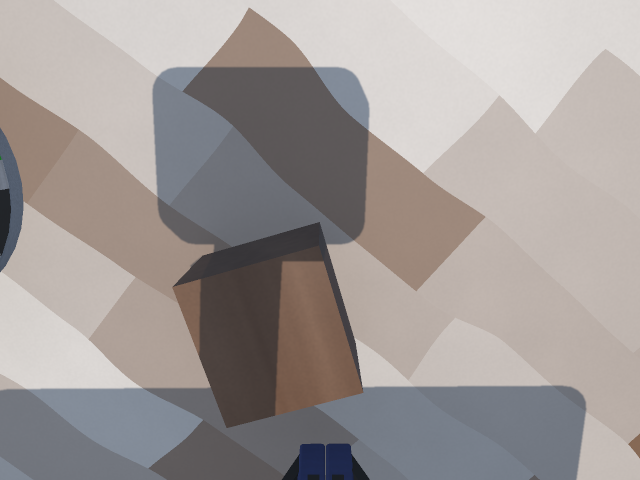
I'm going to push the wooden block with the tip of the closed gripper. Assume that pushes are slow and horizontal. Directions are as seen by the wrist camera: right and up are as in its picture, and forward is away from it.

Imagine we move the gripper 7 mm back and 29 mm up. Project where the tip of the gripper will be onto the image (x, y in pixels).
(327, 360)

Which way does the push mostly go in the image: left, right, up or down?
up

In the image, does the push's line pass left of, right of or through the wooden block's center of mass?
Right of it

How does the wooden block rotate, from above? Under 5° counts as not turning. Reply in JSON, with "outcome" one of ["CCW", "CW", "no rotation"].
{"outcome": "CCW"}
